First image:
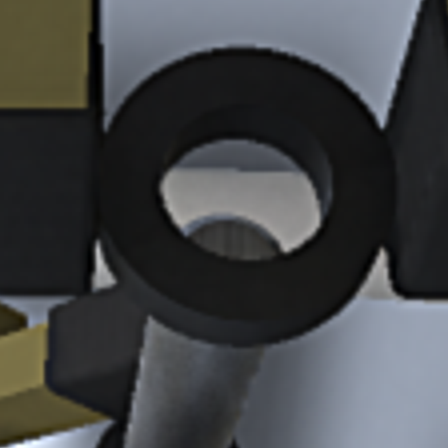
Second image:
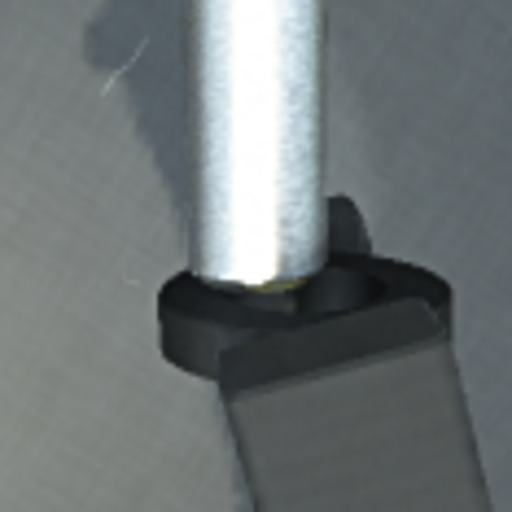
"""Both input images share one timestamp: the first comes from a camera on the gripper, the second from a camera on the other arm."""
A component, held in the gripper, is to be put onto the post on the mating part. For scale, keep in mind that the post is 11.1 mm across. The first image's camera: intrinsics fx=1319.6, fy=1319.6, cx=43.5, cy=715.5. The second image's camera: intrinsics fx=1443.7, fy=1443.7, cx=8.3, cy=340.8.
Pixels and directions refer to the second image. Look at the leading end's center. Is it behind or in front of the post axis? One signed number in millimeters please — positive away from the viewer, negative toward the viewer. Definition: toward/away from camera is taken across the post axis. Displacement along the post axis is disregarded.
1
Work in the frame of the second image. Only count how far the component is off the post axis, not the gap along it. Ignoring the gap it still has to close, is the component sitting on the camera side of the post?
No
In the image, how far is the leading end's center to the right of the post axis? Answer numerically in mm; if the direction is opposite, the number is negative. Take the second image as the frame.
4
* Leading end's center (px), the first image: (237,214)
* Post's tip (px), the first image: (226,266)
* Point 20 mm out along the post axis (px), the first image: (270,113)
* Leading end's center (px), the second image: (303,287)
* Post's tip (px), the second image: (255,277)
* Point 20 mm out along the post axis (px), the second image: (256,500)
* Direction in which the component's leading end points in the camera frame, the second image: [-0.06, -0.95, -0.31]
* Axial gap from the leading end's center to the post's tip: 1 mm
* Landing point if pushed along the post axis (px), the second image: (303,273)
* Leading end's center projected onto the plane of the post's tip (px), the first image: (235,222)
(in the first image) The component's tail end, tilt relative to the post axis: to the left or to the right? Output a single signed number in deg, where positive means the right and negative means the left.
0
